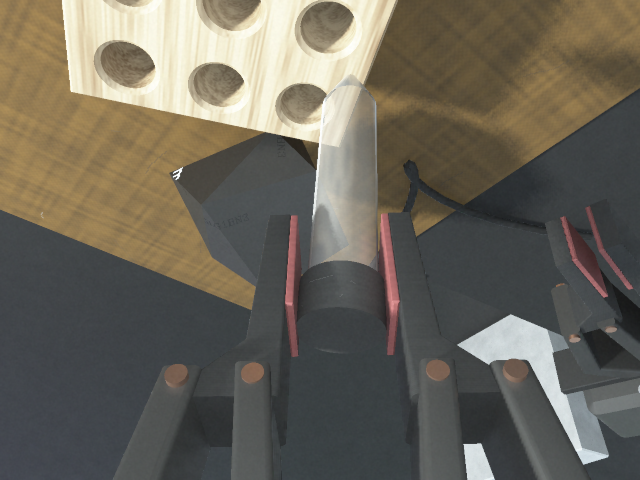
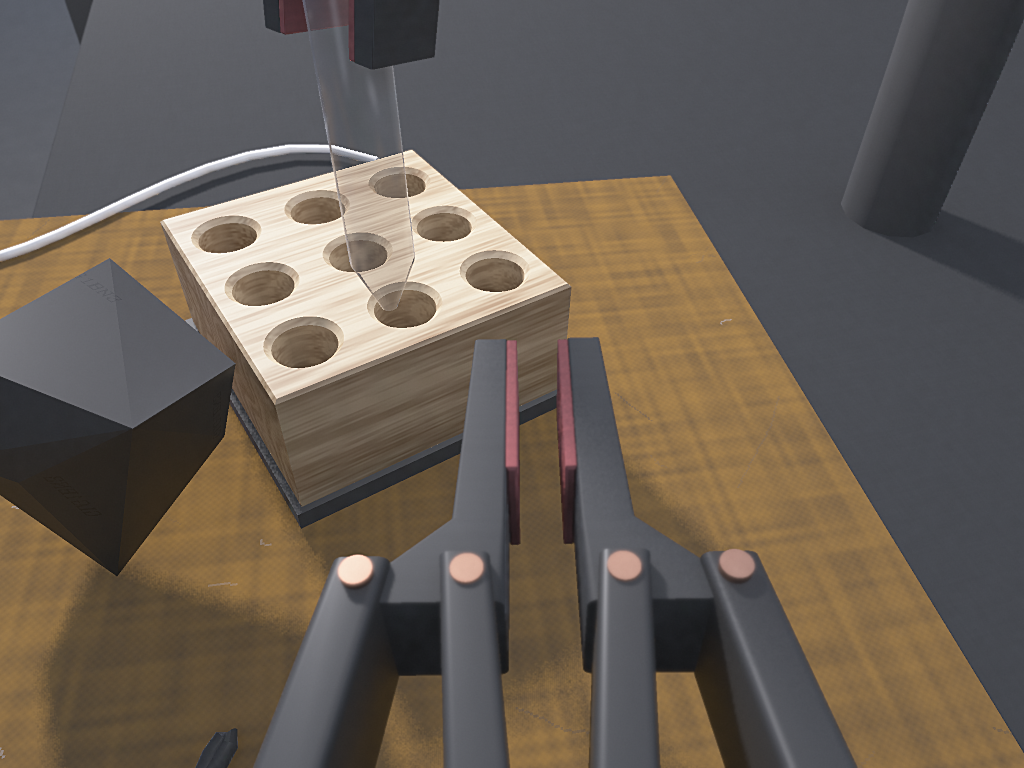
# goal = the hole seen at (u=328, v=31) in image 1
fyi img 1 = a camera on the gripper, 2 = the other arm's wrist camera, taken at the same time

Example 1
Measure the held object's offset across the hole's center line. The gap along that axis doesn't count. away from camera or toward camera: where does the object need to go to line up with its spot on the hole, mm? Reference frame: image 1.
toward camera, 13.4 mm
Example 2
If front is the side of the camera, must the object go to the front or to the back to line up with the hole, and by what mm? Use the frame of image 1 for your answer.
To the front, 13.4 mm.
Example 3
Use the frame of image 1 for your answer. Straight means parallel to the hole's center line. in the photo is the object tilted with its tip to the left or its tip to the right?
right
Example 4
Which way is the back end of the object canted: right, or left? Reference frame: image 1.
It's canted left.
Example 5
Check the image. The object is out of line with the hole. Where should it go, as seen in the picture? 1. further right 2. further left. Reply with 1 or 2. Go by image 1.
2
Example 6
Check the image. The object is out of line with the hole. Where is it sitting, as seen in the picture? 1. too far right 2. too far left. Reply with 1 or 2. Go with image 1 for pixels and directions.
1
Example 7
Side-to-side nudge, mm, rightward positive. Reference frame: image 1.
-7.4 mm
